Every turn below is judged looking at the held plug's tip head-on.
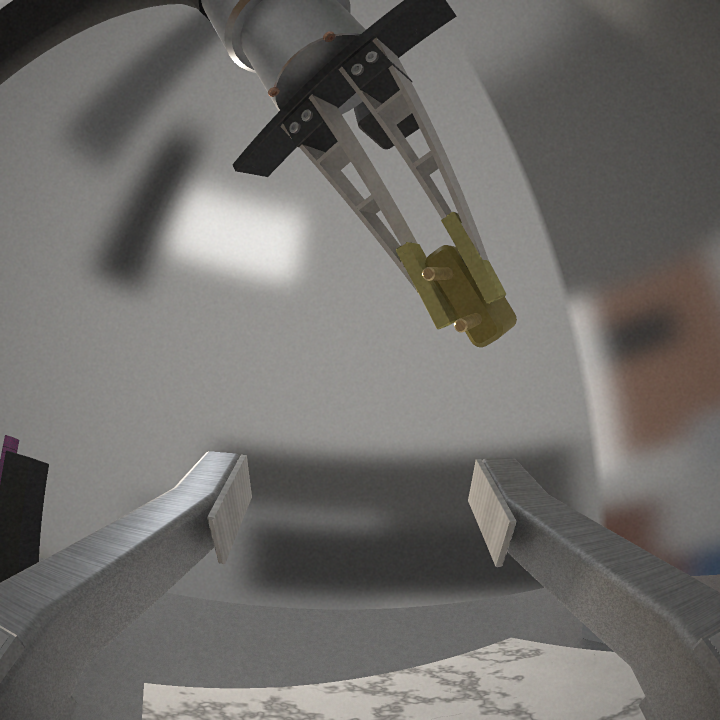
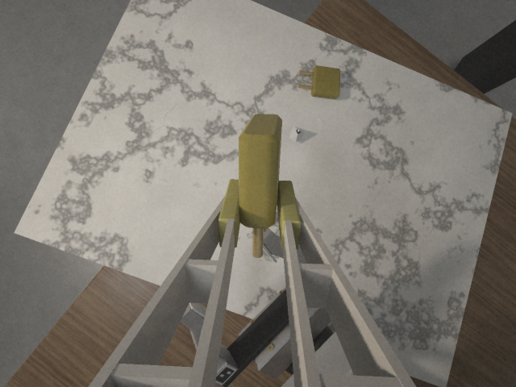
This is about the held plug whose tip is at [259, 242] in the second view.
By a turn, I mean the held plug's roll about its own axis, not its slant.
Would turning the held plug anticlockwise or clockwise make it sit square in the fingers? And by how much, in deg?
Clockwise, 5 deg
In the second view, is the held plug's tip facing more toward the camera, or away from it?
Away
